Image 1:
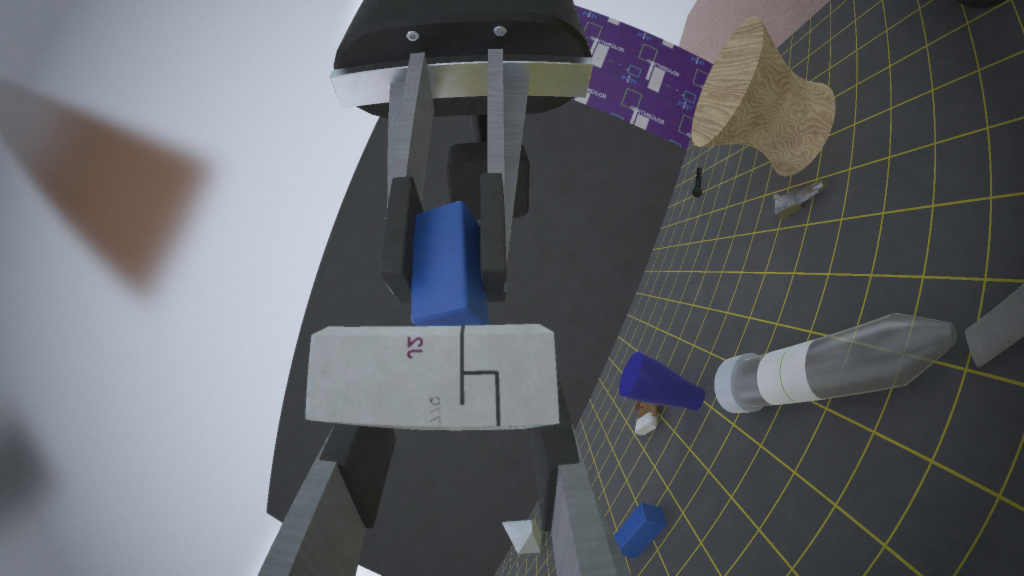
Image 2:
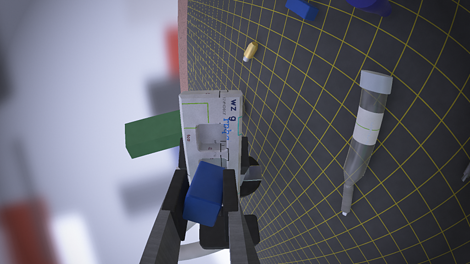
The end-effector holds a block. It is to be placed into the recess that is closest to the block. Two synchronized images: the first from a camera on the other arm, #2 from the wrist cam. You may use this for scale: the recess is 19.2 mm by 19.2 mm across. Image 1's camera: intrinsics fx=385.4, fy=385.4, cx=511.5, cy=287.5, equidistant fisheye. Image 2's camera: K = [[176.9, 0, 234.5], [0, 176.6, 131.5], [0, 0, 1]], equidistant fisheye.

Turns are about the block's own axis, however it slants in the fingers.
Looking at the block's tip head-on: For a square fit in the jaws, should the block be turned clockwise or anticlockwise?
clockwise

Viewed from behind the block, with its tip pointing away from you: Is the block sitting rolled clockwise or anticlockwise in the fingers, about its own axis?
clockwise

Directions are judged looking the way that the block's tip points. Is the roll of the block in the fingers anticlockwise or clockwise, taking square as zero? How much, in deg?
clockwise, 18.5°

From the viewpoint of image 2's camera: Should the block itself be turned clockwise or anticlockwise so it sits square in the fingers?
anticlockwise
